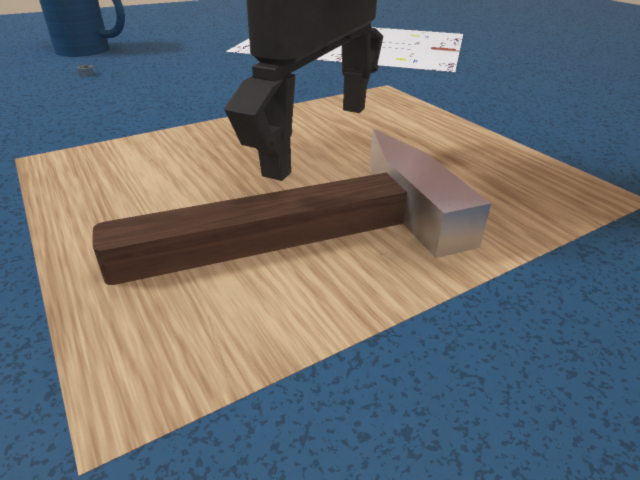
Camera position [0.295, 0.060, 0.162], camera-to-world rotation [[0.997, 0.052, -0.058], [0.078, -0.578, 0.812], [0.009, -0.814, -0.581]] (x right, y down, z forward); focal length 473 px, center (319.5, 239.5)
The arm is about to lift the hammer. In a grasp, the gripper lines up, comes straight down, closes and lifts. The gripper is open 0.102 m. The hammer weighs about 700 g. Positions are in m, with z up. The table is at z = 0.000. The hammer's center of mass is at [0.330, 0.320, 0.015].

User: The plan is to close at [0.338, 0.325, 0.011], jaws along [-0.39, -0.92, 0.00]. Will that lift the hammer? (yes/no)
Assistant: yes

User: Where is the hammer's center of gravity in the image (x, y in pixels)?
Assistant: [406, 194]
